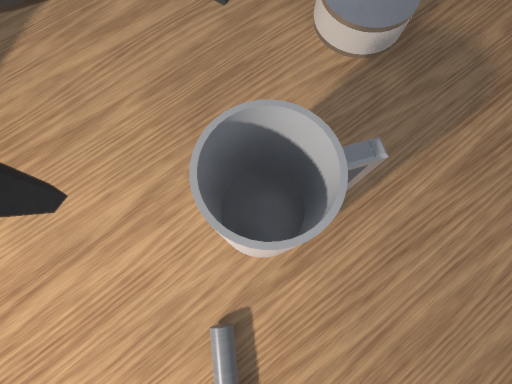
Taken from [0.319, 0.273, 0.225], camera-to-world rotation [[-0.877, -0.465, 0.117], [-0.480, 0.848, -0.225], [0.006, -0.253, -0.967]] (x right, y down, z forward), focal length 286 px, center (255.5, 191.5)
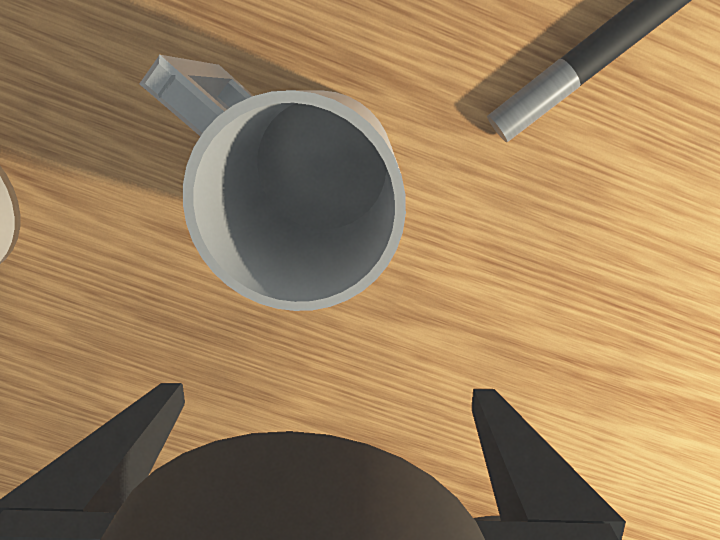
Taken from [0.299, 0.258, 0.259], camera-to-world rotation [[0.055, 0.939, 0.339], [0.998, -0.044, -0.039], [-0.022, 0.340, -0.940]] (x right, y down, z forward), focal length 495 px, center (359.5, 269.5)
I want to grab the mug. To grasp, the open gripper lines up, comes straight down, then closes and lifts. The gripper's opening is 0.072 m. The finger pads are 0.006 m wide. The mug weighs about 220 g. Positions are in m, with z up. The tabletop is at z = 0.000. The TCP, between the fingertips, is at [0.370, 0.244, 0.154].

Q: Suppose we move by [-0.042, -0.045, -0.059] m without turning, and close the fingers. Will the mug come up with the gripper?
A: Yes

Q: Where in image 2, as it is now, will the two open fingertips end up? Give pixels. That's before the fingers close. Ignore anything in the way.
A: [93, 190] and [306, 192]

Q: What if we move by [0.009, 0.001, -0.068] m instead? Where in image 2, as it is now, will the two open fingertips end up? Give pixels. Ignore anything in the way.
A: [252, 312] and [439, 315]

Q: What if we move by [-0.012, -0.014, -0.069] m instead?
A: [208, 259] and [400, 262]

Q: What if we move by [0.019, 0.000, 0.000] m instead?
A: [196, 455] and [470, 461]

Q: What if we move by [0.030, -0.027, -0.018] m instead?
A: [135, 446] and [369, 450]

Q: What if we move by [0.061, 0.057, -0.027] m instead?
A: [408, 494] and [622, 499]

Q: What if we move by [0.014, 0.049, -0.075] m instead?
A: [378, 309] and [560, 312]

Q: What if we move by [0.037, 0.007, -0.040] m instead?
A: [263, 417] and [469, 421]
